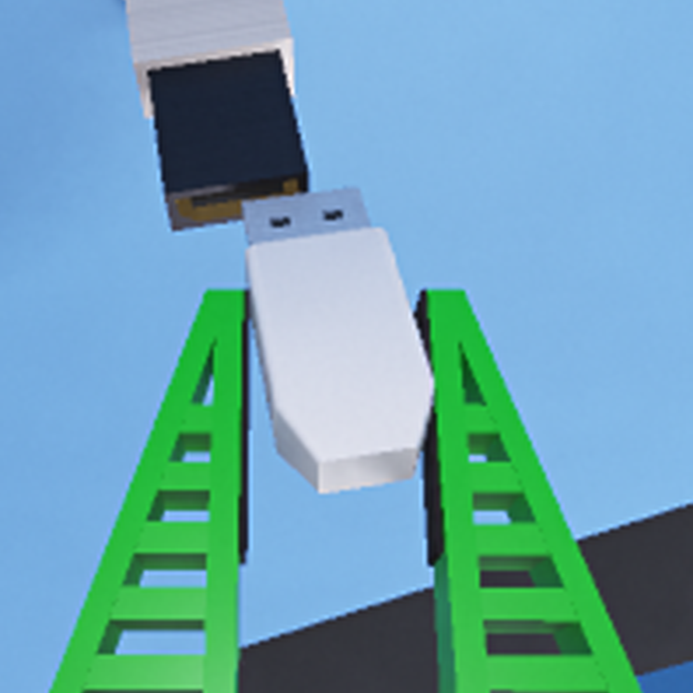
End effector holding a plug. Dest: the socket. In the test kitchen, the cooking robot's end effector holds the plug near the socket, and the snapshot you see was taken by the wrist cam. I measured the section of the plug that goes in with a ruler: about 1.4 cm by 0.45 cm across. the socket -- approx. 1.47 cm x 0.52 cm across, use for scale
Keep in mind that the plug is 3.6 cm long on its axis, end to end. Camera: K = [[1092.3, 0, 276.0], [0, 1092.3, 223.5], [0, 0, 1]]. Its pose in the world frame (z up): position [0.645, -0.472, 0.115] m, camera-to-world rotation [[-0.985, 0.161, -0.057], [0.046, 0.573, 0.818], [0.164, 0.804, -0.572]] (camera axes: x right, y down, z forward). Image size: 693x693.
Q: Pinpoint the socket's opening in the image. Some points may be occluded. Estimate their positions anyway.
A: (239, 202)
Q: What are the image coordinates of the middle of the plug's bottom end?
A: (300, 205)
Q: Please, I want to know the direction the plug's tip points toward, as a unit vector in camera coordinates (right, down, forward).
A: [-0.17, -0.73, 0.67]
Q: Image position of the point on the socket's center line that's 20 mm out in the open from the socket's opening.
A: (265, 348)
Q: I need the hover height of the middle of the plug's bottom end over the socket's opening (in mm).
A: 1.5
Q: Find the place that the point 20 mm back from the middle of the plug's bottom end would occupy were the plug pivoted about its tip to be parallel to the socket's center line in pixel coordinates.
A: (332, 352)
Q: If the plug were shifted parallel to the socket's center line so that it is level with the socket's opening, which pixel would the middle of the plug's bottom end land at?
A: (297, 195)
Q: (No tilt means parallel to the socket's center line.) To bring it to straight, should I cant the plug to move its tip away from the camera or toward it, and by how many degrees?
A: Tip toward the camera, 7°
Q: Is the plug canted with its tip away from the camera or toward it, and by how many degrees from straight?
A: Tip away from the camera, 7°
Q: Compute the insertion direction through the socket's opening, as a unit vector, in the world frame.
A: [0.00, 0.00, -1.00]
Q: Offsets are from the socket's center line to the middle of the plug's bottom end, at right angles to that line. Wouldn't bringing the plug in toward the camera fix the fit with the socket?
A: Yes
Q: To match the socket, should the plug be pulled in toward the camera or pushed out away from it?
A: Pulled in
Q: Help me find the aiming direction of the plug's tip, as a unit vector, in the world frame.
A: [0.01, 0.12, -0.99]
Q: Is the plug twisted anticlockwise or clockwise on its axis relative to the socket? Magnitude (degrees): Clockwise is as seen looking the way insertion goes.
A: 3° clockwise
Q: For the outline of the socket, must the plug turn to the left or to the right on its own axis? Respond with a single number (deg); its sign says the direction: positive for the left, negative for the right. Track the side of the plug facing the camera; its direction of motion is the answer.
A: 3
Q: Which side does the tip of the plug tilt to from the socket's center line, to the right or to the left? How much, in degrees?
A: 1° left
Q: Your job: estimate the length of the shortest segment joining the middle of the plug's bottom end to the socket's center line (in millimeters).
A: 7.1
